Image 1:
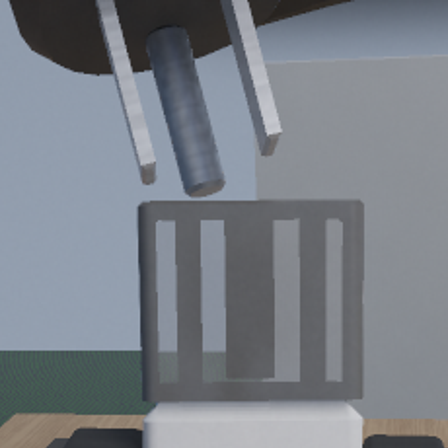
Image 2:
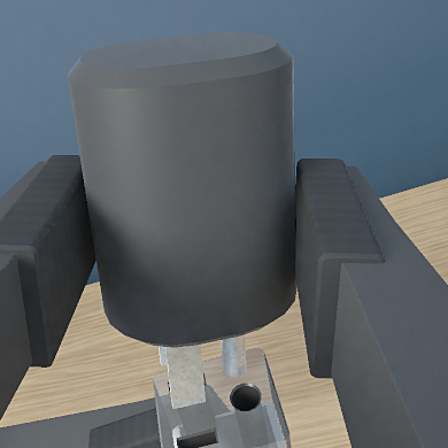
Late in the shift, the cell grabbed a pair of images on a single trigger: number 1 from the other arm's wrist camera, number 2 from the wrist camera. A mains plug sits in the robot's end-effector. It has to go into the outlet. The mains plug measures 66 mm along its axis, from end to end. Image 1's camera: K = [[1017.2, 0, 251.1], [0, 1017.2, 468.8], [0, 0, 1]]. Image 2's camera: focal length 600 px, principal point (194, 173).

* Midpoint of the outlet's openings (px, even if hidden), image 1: (249, 211)
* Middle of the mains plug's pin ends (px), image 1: (209, 176)
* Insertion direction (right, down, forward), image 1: [0.01, 0.99, 0.16]
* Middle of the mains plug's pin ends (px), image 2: (206, 376)
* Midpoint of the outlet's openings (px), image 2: (216, 404)
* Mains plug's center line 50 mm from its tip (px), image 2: (186, 141)
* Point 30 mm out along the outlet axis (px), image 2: (189, 304)
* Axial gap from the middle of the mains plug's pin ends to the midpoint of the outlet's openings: 3.5 mm
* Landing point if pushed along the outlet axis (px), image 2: (209, 386)
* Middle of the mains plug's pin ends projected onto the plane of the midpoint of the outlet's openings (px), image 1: (209, 210)
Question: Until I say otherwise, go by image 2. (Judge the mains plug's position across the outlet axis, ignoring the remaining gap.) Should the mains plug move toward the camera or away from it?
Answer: toward
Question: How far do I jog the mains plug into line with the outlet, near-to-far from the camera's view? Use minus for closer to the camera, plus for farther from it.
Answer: -4.3 mm
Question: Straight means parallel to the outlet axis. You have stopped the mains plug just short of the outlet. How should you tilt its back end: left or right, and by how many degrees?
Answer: Left, 9°
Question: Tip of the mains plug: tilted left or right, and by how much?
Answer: Left by 9°
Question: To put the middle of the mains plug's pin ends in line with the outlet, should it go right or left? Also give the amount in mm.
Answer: Right, 0.5 mm
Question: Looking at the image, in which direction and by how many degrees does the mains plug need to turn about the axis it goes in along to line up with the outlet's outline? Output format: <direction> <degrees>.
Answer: clockwise 5
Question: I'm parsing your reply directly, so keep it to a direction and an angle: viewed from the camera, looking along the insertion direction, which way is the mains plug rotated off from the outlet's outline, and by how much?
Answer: counterclockwise 5°
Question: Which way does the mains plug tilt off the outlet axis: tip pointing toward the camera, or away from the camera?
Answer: Toward
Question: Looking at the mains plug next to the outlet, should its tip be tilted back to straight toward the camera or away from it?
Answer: Its tip should be tilted back away from the camera.
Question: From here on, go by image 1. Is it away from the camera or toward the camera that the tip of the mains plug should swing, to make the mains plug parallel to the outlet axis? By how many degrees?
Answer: Away, 8 deg
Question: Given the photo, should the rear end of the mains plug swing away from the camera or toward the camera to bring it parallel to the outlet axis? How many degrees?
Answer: Toward, 8 deg
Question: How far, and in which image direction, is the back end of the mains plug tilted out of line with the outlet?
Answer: 14° to the left
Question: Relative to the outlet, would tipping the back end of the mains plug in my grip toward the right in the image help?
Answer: Yes
